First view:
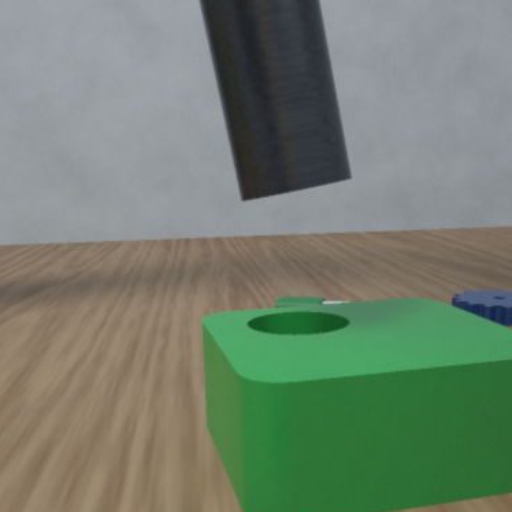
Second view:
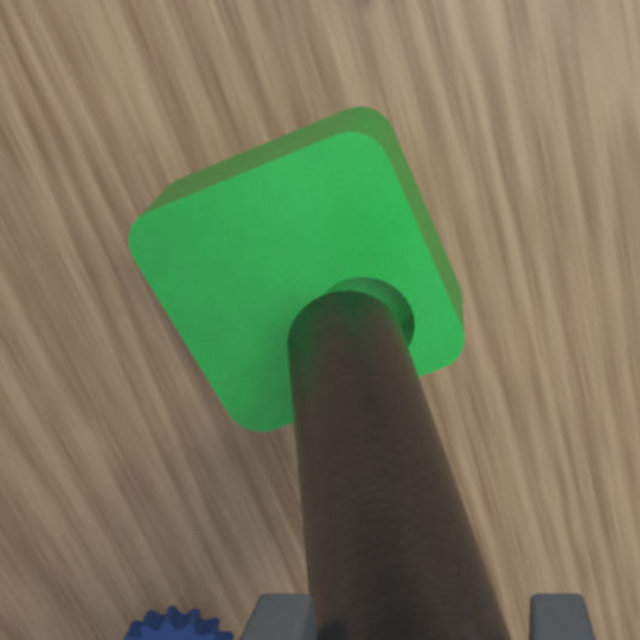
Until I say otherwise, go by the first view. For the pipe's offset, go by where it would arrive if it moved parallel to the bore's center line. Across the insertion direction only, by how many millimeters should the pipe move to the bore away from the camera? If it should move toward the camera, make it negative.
+12.0 mm
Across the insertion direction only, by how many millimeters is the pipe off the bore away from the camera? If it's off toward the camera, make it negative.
-12.0 mm
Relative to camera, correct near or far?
Far
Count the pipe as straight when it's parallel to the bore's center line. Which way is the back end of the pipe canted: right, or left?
It's canted left.
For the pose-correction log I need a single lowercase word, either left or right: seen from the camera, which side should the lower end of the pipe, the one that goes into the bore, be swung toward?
left
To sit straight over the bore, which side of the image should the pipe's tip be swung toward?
Left
